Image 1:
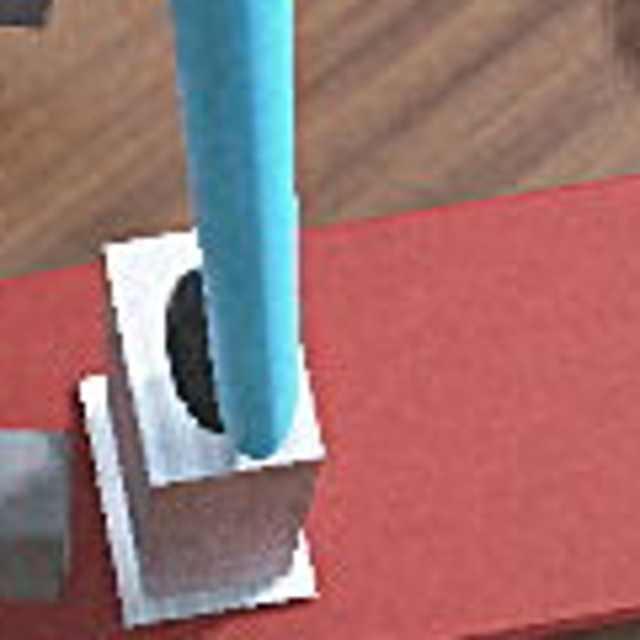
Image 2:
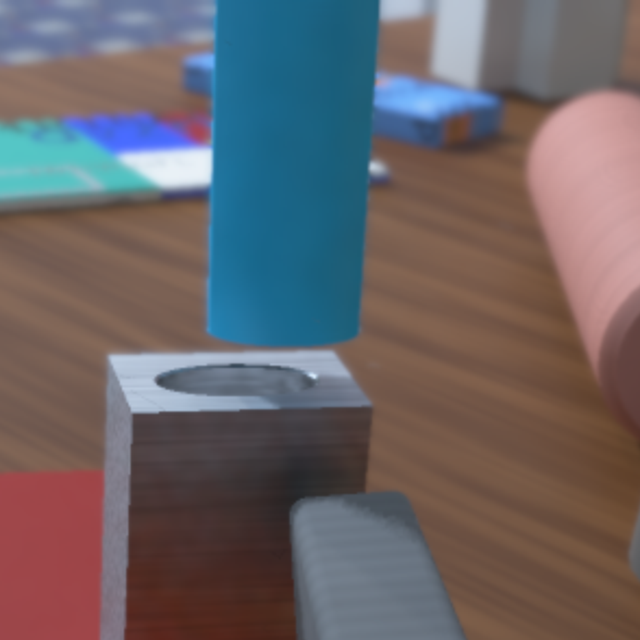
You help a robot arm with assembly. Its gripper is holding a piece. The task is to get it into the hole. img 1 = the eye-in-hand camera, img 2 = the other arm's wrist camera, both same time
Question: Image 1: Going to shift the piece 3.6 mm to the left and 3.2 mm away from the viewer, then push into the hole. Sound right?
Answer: No. Tilt the piece's rear end 6° to the right, pivoting on its lower end. Roll it 11° anticlockwise, as seen from its rear end. Then make that move, and slide it straight in.
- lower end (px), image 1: (257, 380)
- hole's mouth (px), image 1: (212, 350)
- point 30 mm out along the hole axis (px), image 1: (234, 162)
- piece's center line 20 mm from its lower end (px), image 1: (248, 255)
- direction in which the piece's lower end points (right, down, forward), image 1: [0.09, 0.27, 0.96]
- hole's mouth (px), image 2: (237, 379)
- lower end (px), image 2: (283, 331)
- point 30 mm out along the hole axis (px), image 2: (259, 8)
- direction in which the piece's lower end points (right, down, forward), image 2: [-0.01, 0.86, 0.51]
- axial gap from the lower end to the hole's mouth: 3.3 mm
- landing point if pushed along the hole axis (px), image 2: (280, 368)
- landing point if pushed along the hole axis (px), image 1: (254, 396)
